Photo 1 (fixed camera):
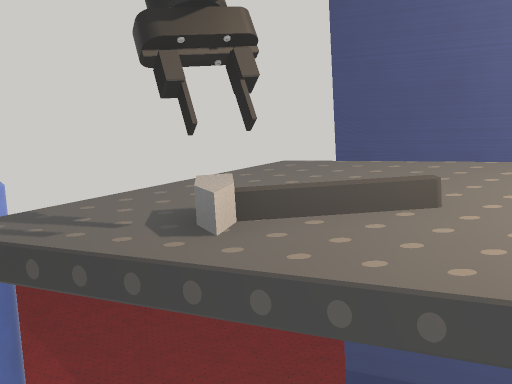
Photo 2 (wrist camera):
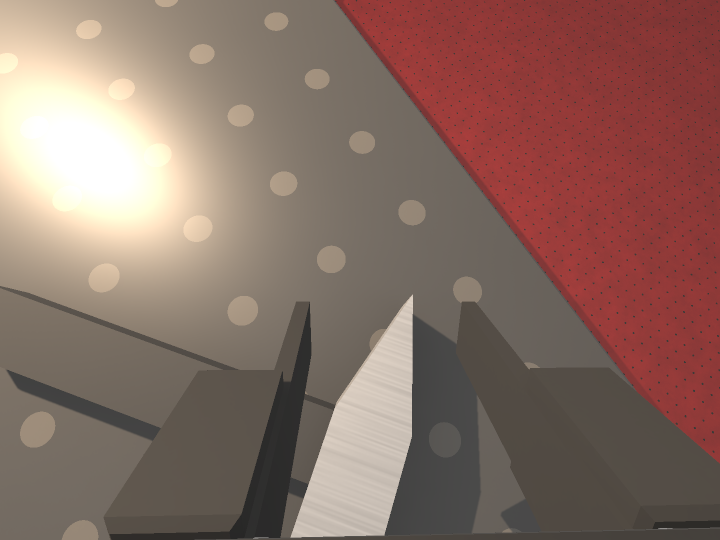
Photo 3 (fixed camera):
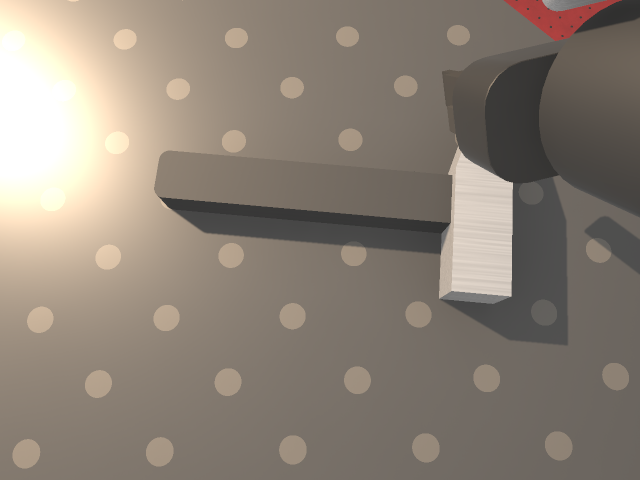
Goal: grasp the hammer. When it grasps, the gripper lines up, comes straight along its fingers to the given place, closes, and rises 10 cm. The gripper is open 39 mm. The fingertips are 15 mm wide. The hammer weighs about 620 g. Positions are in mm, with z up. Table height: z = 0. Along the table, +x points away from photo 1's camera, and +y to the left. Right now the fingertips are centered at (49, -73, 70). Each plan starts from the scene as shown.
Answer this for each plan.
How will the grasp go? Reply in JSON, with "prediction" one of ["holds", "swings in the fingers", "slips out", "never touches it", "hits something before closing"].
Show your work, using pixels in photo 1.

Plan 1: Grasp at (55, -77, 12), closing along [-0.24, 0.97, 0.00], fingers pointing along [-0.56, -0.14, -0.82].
Open fingertips: (207, 212) and (261, 207)
Their height above the table: 12 mm
Way in: a finger hits the hammer at (196, 187).
Answer: {"prediction": "hits something before closing"}

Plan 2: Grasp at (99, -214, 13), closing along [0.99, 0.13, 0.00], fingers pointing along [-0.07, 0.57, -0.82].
Open fingertips: (409, 185) and (427, 191)
Their height above the table: 13 mm
Way in: clear.
The fingers overlap it by 15 mm from their tips.
Width at the pads: 26 mm
Once gripped, the pads press on it head-on.
Weight: about 620 g
Center of mass: (225, 199)
That's more twist than the pads can resist.
Answer: {"prediction": "swings in the fingers"}
